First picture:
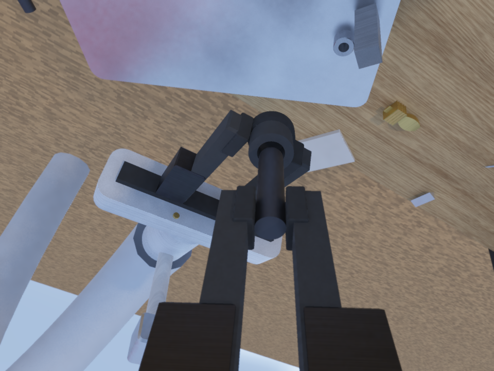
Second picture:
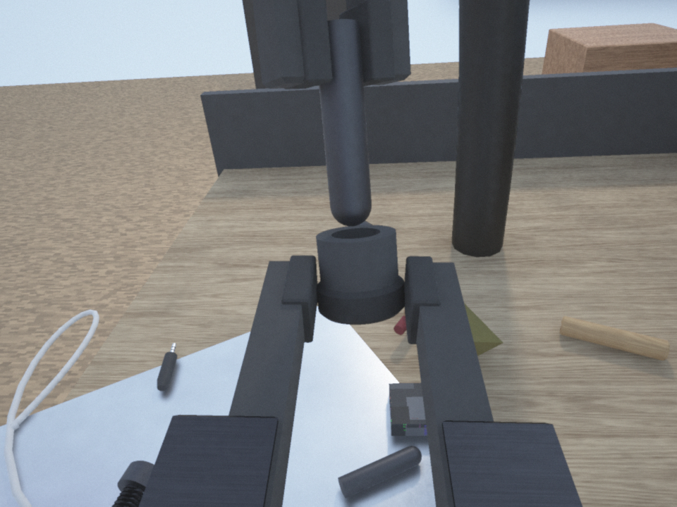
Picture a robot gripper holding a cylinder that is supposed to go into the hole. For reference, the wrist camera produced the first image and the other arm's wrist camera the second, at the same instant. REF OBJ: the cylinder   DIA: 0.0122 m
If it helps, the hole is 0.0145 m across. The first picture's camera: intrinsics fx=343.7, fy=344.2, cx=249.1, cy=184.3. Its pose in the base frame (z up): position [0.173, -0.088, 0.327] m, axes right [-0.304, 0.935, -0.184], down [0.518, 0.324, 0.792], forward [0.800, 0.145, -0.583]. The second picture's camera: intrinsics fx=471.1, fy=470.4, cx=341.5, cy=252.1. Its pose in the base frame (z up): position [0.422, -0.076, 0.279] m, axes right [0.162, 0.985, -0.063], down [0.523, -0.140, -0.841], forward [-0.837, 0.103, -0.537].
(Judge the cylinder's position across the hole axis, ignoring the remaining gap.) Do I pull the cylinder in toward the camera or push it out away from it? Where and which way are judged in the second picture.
Pull it in toward the camera, 1.4 mm.
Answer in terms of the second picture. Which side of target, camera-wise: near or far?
Far.
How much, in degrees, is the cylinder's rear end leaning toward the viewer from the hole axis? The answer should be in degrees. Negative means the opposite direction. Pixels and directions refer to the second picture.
0
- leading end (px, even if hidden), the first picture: [271, 153]
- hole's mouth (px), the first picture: [271, 153]
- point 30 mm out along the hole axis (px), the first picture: [270, 188]
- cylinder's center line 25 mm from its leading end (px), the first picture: [270, 182]
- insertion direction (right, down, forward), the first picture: [0.06, -0.60, 0.80]
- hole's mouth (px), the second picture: [355, 233]
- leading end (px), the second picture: [352, 225]
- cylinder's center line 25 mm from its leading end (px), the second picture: [345, 139]
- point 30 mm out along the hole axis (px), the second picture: [347, 128]
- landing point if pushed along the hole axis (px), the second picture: [353, 232]
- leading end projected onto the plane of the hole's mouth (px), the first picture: [271, 150]
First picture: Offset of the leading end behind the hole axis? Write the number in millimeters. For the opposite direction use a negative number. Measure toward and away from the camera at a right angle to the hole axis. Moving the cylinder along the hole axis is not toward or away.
-1.6
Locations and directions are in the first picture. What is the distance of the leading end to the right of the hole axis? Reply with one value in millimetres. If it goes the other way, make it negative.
0.0
